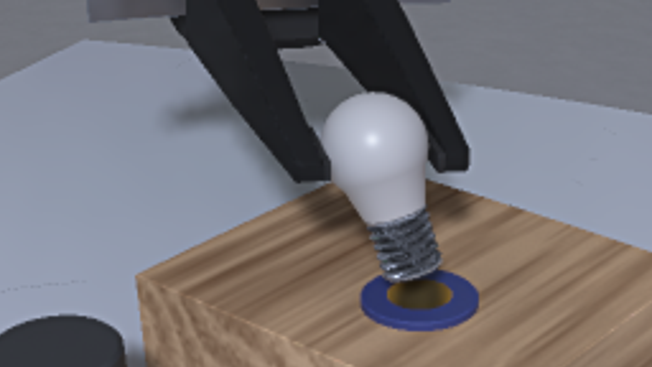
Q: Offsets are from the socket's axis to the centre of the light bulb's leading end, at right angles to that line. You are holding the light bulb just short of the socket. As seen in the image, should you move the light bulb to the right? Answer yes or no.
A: Yes
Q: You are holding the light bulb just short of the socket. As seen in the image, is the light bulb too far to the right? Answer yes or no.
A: No
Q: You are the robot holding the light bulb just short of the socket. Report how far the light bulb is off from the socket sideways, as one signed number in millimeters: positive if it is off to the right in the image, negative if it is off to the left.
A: -1.3 mm
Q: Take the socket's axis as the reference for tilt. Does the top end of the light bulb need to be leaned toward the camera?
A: Yes
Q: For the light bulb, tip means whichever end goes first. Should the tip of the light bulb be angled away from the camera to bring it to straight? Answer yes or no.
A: yes
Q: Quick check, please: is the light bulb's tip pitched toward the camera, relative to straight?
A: Yes
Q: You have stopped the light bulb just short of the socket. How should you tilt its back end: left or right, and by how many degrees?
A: Right, 16°
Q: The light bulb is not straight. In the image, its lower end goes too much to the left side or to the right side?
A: right
